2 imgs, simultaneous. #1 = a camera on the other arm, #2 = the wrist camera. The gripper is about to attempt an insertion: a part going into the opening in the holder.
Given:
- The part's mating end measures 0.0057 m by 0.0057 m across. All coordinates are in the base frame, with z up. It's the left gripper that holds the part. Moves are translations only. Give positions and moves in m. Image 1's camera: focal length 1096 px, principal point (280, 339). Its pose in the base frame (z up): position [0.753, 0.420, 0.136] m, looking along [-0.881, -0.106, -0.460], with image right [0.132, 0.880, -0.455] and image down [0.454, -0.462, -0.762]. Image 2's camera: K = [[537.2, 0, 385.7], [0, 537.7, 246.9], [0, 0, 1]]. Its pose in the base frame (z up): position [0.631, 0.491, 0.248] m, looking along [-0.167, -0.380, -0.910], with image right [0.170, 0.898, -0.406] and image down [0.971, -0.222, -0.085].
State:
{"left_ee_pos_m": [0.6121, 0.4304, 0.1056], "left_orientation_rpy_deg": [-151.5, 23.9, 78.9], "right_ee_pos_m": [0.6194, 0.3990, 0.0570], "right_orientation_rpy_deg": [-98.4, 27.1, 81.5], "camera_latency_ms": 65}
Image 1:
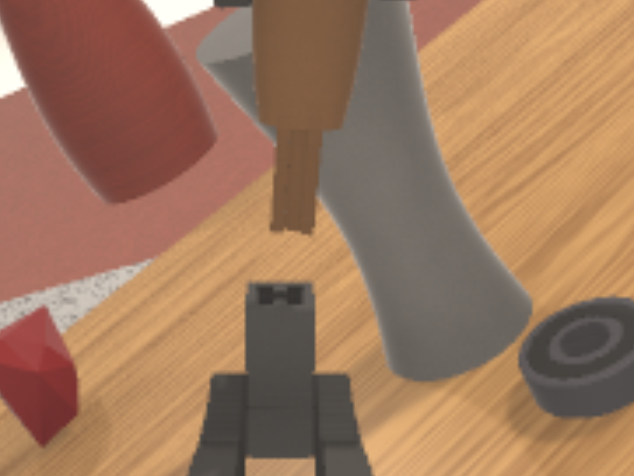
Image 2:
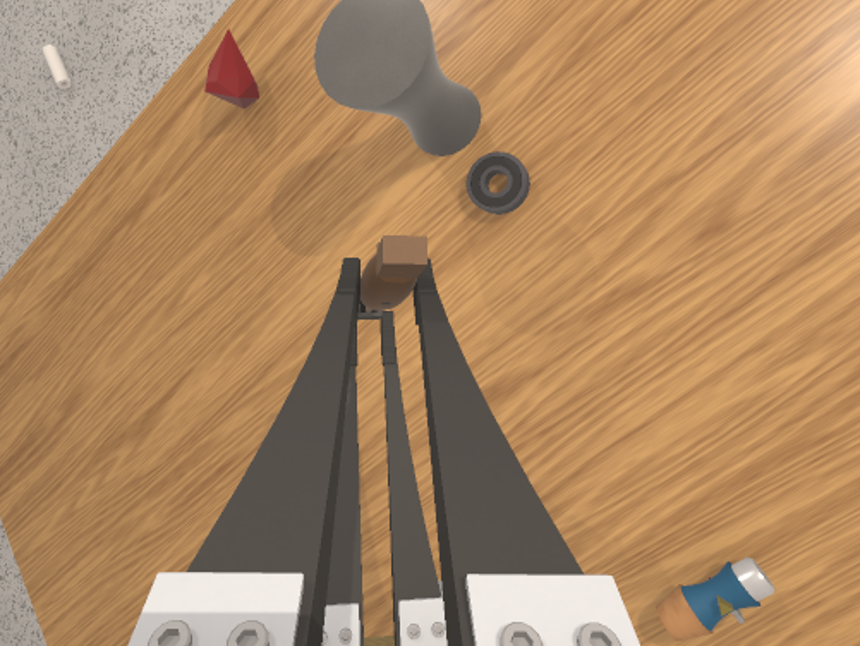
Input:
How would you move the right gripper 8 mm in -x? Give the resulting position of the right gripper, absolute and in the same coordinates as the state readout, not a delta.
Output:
[0.6114, 0.3990, 0.0570]
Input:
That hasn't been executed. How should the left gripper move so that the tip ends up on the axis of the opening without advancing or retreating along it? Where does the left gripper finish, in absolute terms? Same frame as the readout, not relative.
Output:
[0.6111, 0.4291, 0.1063]
